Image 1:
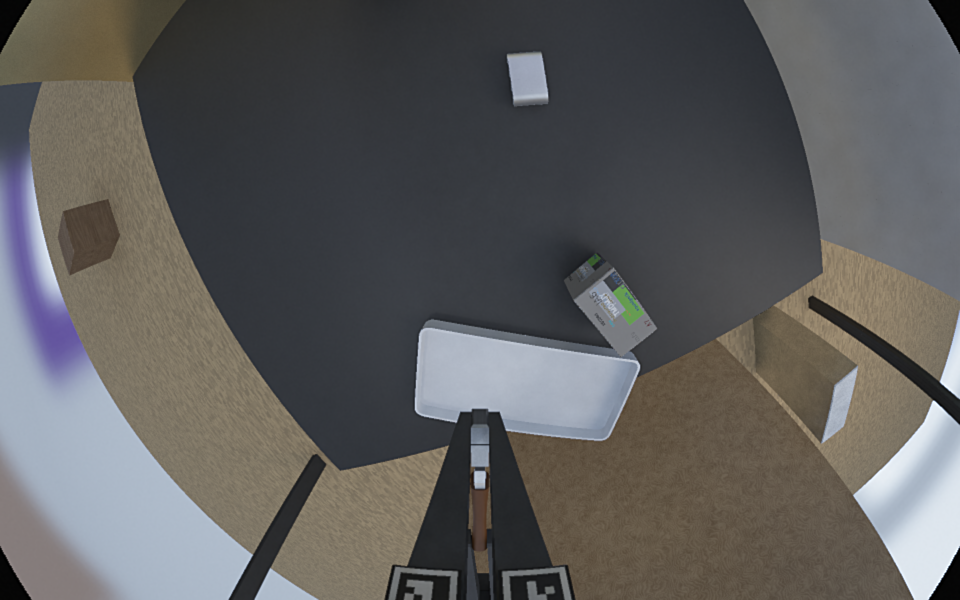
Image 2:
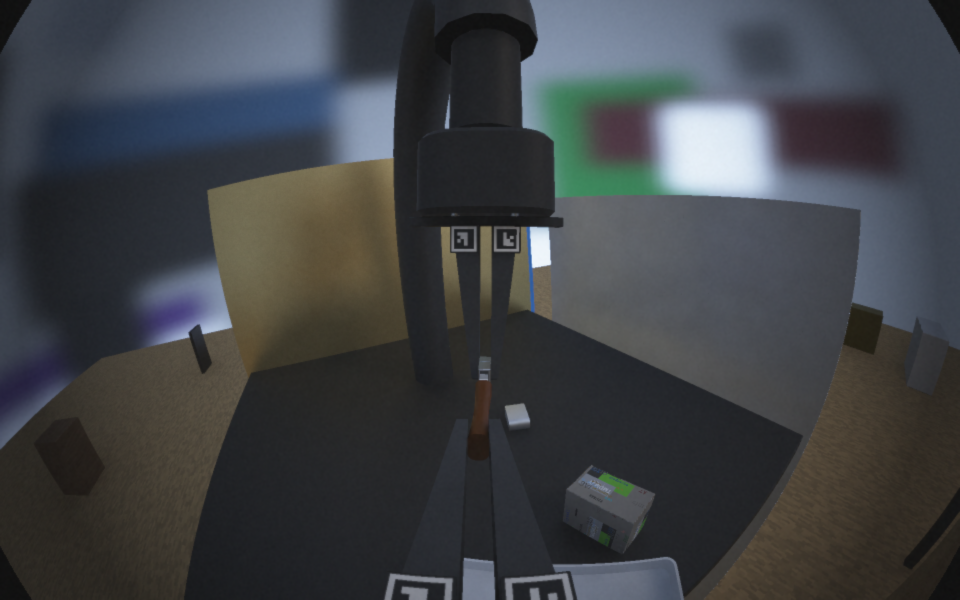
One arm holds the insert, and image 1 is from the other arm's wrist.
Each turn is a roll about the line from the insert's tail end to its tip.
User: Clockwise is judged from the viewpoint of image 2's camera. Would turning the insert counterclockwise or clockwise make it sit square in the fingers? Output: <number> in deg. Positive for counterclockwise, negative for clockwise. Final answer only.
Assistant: 0.1
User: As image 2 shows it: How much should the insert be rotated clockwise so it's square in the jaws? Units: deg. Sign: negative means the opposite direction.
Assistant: -0.1
